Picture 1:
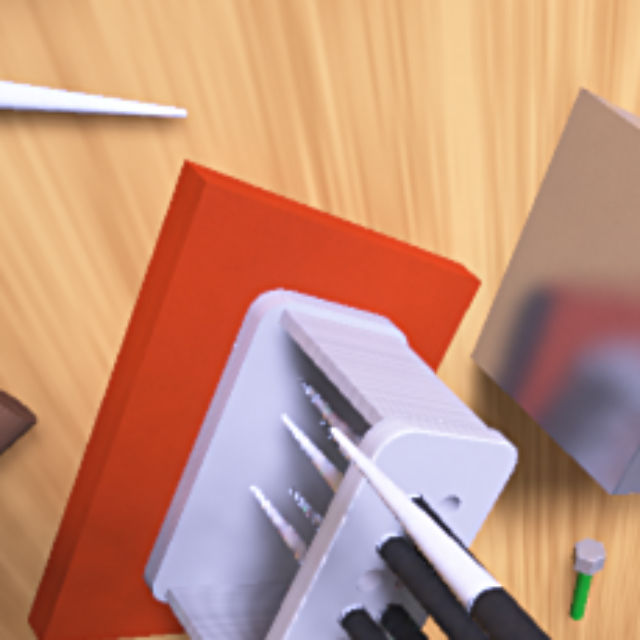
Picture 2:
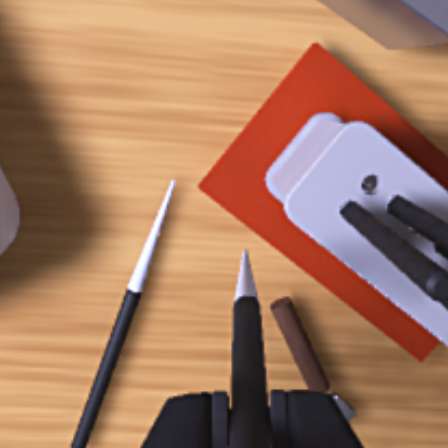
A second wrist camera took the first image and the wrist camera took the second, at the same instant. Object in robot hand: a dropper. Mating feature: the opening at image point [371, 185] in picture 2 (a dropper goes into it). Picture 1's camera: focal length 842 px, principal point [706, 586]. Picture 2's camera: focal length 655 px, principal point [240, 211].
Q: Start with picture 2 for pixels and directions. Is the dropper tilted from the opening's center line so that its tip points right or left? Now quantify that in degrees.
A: right, 5 degrees

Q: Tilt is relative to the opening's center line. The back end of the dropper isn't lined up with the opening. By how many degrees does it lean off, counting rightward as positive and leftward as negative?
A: -5°

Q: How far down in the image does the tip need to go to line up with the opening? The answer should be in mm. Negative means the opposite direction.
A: -17.2

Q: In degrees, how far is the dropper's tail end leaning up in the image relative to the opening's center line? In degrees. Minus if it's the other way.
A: 0
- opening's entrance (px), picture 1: [447, 507]
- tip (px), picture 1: [333, 430]
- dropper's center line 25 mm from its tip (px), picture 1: [415, 522]
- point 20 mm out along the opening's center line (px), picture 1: [504, 571]
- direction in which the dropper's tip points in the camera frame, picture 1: [-0.67, -0.61, 0.43]
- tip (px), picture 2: [245, 250]
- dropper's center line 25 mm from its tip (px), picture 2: [246, 279]
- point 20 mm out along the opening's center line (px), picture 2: [393, 198]
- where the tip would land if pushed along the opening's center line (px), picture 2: [243, 246]
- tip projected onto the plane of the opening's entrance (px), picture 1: [318, 413]
